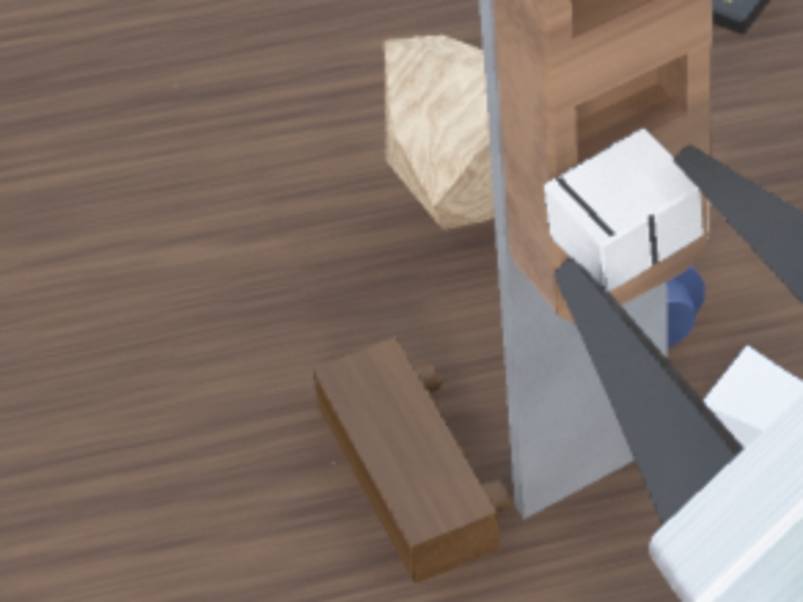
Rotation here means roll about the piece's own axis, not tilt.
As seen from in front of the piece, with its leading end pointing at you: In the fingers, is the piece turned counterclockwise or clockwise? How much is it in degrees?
25 deg counterclockwise
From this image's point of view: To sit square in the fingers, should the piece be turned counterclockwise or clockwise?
Counterclockwise
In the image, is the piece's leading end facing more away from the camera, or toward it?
Away
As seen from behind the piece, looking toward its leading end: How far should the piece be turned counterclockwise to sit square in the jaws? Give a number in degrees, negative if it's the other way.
25
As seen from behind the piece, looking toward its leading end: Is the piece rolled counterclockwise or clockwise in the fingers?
Clockwise
